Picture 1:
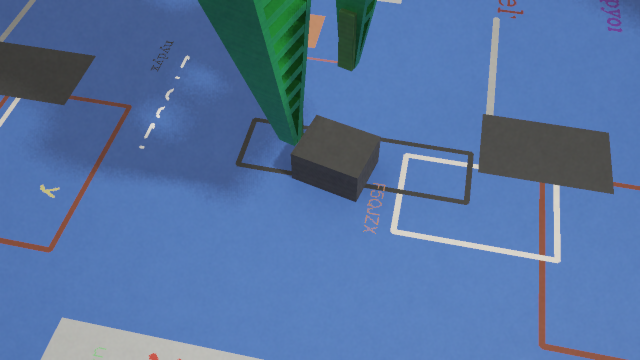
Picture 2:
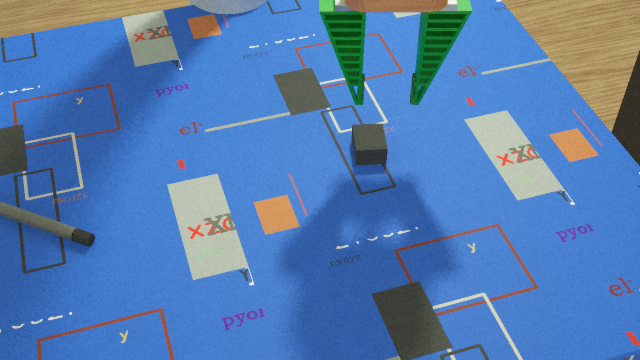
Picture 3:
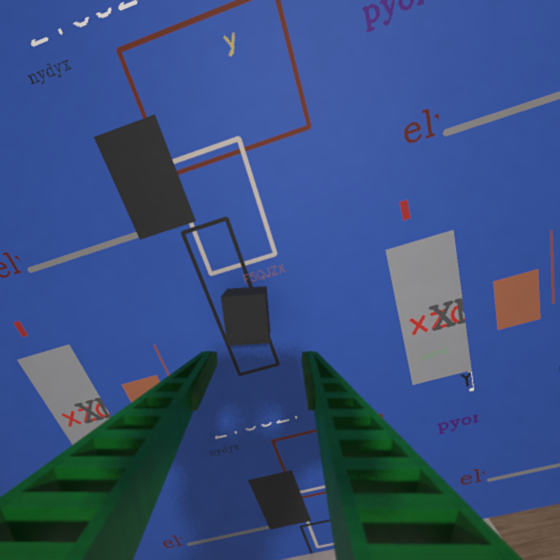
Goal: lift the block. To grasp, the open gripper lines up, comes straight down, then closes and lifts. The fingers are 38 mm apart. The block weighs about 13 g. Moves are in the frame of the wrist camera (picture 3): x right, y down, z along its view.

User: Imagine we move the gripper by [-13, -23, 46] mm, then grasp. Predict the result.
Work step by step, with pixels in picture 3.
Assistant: Open fingertips: [216, 299] and [275, 299]
Their height above the table: 6 mm
Way in: clear.
The fingers overlap it by 11 mm from their tips.
Width at the pads: 26 mm
Once gripped, the pads press on it head-on.
Weight: about 13 g
Center of mass: [247, 315], 10 mm horizontally from the middle of where it's gripped
The pads can hold that.
Answer: It's held firmly, and lifts cleanly.
